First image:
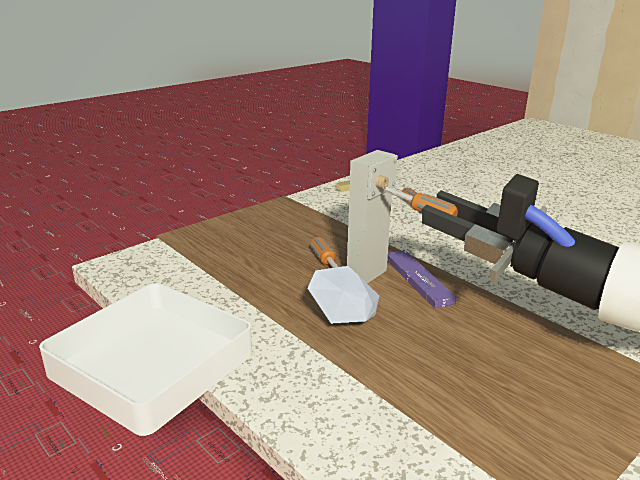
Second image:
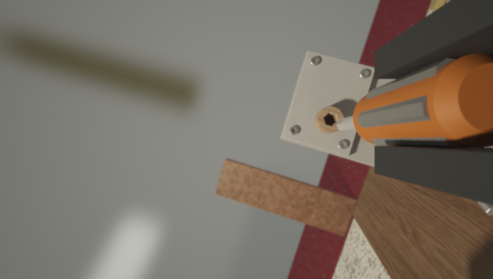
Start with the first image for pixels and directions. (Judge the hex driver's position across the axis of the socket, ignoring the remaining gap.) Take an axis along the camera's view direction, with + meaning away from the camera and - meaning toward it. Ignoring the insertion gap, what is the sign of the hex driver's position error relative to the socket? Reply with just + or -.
+
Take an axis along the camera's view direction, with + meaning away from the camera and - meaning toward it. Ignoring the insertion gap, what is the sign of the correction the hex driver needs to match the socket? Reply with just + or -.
-
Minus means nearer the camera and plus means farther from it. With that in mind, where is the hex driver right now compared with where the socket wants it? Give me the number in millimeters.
+1.0 mm
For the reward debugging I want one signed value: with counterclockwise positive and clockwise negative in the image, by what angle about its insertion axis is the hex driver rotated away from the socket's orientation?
17°
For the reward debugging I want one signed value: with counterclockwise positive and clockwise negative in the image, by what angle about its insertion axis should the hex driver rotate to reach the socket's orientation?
-17°
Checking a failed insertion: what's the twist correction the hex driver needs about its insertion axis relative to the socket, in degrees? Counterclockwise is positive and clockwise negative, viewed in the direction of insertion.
-17°
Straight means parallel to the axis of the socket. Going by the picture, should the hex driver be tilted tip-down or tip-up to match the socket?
tip-down
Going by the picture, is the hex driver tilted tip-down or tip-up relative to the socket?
tip-up
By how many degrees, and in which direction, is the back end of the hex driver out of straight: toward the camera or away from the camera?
3°, away from the camera
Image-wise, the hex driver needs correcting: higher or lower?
Higher
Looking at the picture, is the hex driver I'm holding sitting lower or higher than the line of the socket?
lower
